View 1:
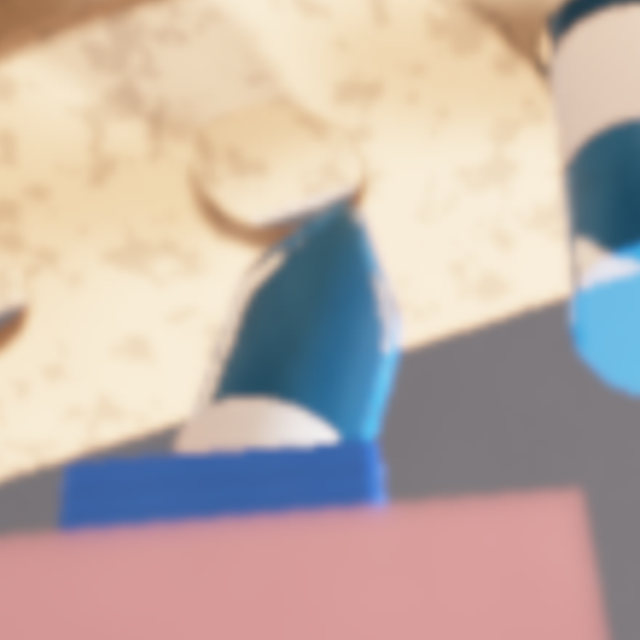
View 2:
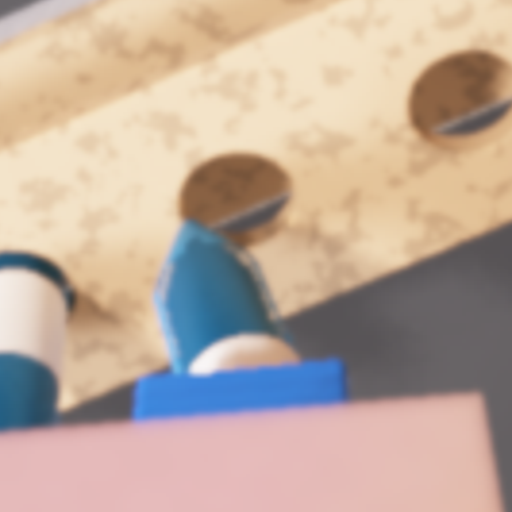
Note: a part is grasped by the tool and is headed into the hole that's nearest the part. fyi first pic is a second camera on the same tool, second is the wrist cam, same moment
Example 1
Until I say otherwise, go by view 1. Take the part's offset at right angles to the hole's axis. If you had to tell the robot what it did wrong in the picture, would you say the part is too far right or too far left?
I'd say it's too far right.
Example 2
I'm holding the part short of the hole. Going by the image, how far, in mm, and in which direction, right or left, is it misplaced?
4.4 mm, right
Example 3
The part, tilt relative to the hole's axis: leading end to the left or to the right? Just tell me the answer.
Right
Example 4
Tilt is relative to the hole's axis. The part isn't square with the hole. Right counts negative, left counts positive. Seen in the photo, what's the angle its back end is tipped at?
10°
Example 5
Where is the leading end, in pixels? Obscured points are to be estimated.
(348,218)
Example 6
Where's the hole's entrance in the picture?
(274,181)
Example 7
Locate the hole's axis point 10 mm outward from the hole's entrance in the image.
(264,294)
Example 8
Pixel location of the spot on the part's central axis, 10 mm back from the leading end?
(310,336)
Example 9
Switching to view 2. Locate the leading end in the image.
(189,230)
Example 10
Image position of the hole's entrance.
(237,202)
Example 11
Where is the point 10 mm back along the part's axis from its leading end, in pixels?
(214,303)
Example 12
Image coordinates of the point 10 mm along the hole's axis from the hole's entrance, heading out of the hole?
(244,275)
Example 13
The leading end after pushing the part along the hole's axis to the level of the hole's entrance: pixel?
(188,207)
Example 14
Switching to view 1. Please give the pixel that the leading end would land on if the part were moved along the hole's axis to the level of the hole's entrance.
(350,181)
